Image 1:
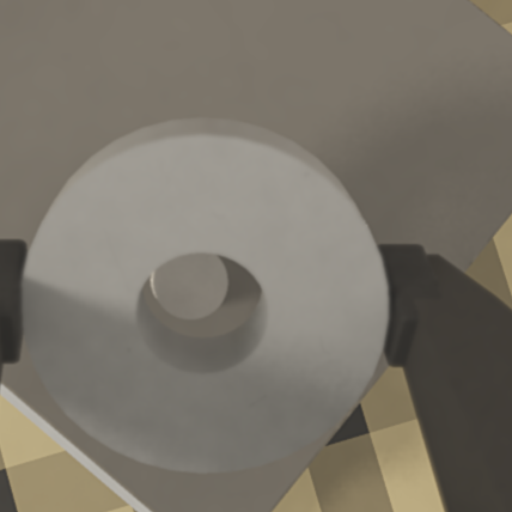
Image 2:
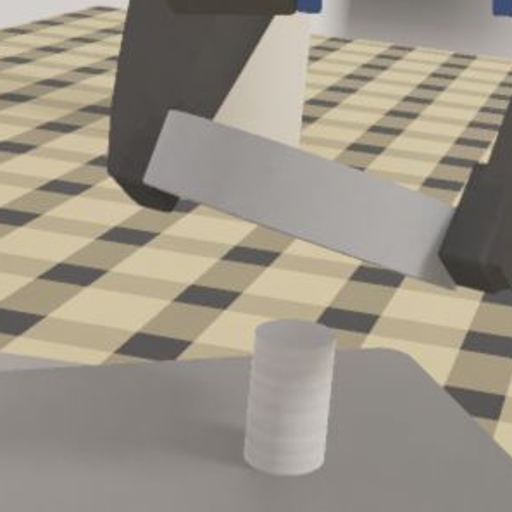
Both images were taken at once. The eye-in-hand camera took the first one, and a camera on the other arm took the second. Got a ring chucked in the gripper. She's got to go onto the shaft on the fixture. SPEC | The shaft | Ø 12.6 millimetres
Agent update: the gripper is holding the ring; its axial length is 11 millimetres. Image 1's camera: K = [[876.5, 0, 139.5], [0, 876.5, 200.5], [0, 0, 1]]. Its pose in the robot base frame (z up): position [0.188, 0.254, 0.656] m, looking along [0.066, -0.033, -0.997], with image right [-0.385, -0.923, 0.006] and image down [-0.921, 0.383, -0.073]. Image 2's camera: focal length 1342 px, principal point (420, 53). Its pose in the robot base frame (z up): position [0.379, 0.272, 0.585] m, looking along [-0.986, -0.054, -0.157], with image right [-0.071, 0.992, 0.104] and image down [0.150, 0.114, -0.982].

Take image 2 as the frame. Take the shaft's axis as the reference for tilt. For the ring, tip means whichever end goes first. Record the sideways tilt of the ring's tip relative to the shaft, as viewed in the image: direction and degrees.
Left, 14°
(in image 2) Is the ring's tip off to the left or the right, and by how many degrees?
The left, 14°
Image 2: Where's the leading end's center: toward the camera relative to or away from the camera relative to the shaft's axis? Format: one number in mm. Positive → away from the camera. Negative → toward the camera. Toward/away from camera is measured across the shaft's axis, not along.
+0.2
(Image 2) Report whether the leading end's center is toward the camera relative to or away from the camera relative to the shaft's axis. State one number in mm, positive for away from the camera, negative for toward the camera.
+0.2
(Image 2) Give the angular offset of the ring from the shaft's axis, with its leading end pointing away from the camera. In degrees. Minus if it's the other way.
-16
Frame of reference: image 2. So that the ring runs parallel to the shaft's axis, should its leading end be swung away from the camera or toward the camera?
away
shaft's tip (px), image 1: (190, 281)
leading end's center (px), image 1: (202, 282)
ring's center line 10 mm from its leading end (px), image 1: (201, 310)
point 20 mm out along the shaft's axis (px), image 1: (199, 284)
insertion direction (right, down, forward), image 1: [-0.01, 0.07, 1.00]
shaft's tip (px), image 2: (295, 333)
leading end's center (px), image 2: (299, 236)
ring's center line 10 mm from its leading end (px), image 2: (321, 174)
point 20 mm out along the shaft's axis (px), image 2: (307, 209)
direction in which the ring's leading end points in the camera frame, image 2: [-0.33, 0.93, -0.14]
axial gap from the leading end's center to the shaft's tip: 15.5 mm
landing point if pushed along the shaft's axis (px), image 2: (290, 332)
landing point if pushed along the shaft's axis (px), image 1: (194, 280)
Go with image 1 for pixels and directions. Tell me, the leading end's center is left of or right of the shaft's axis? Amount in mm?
right, 0.8 mm
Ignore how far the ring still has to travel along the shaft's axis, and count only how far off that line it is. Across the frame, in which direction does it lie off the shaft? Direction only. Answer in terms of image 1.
right
